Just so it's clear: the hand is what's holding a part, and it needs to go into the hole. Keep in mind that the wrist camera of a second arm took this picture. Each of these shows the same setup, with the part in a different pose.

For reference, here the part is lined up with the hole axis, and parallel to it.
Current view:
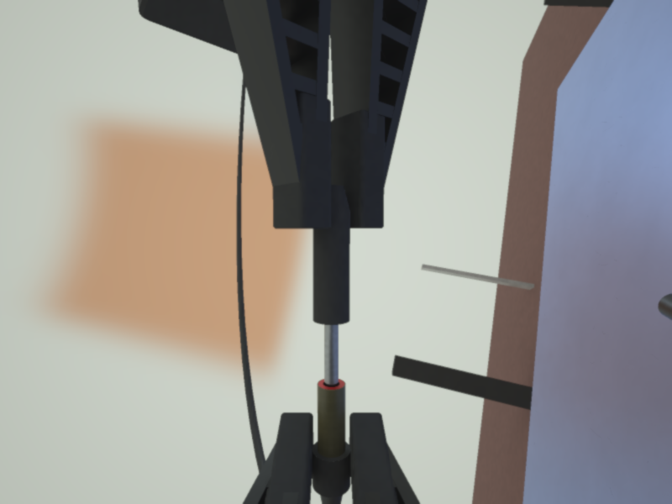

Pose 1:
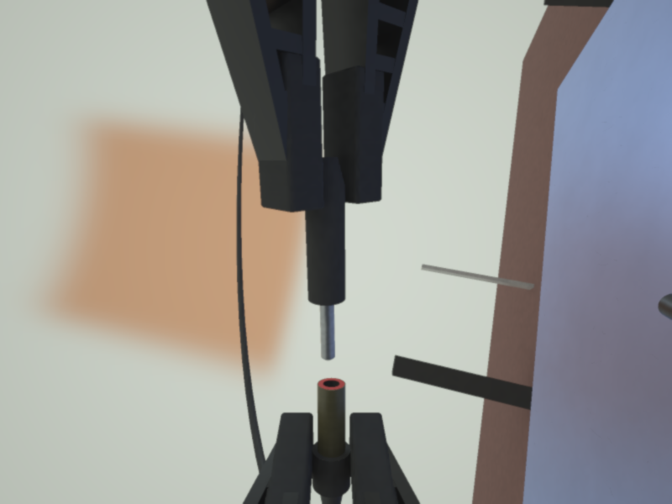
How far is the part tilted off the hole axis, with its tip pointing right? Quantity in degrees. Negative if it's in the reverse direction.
1.0
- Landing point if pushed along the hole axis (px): (328,382)

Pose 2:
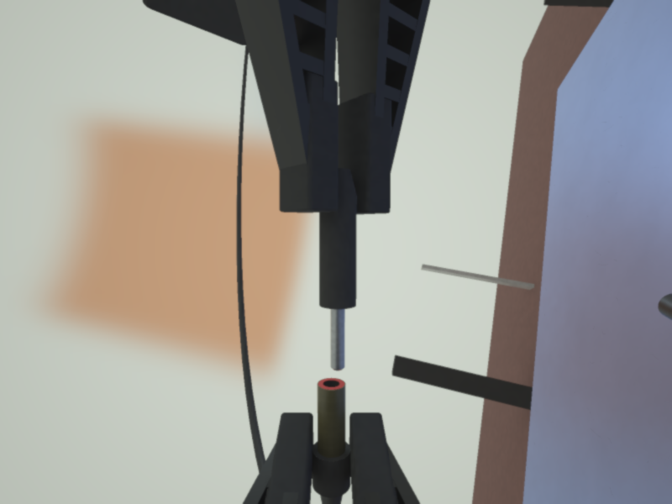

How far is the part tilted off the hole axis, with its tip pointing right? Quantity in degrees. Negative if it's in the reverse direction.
0.0
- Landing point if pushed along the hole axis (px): (337,384)

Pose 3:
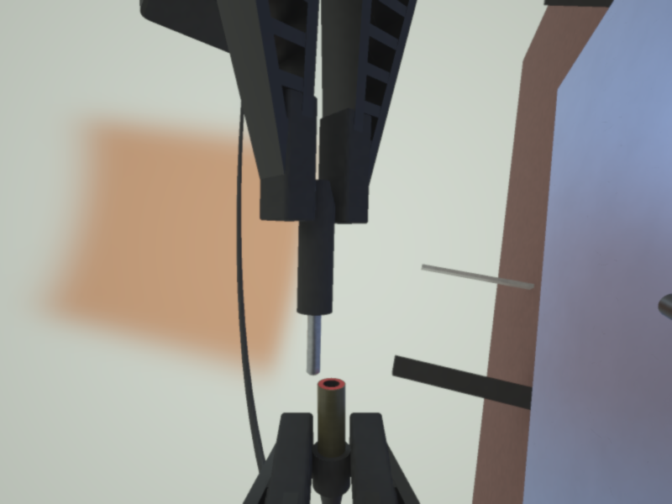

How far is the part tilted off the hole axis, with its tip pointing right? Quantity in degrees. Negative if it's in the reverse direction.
-1.4
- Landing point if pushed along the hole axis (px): (313,380)
